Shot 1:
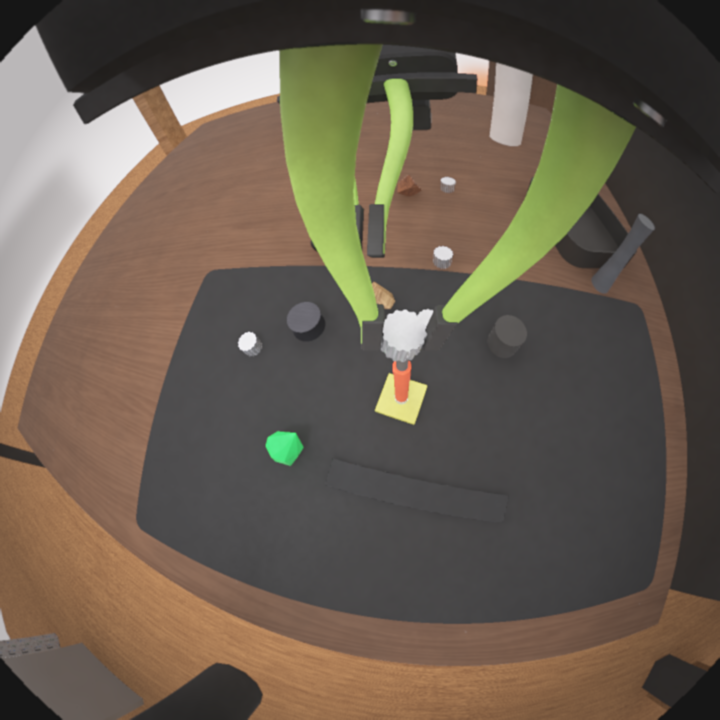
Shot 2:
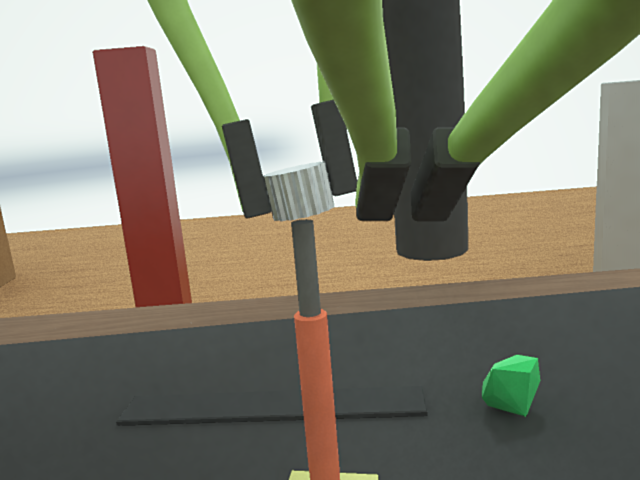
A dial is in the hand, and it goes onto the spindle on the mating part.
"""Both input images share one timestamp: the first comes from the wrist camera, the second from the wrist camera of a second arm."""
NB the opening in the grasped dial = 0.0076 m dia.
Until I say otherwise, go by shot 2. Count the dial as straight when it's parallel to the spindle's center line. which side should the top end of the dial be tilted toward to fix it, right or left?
right
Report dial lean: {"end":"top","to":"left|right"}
{"end":"top","to":"left"}
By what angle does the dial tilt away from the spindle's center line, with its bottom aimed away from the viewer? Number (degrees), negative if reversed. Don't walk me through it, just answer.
-2
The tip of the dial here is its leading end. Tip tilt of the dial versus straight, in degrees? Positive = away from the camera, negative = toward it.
-2°
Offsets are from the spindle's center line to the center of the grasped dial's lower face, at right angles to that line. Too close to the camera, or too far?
Too far.
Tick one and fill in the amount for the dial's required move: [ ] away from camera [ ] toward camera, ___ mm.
Toward camera, 1.0 mm
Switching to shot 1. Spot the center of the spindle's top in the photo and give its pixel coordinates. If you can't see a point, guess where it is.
(402, 343)
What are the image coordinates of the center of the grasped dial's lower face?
(400, 342)
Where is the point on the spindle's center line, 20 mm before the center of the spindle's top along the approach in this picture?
(402, 323)
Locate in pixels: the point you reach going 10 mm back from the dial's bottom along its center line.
(403, 334)
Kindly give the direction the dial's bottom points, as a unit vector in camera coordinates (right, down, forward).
[0.00, 0.33, 0.95]
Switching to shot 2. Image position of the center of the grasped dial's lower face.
(304, 212)
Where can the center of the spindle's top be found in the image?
(302, 221)
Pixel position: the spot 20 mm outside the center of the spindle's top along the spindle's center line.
(296, 159)
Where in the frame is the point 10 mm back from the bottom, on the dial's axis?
(297, 182)
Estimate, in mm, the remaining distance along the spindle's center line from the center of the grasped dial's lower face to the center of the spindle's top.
2.7 mm
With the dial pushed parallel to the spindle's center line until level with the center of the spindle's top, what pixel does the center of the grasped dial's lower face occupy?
(304, 220)
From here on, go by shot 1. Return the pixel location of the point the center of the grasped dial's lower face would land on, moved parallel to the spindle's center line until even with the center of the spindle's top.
(400, 344)
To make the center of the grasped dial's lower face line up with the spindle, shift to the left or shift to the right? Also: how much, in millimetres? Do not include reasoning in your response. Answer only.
1.0 mm right
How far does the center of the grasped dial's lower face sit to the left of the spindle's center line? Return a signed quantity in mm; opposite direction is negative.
1.0
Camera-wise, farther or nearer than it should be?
Nearer
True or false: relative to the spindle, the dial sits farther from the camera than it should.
False
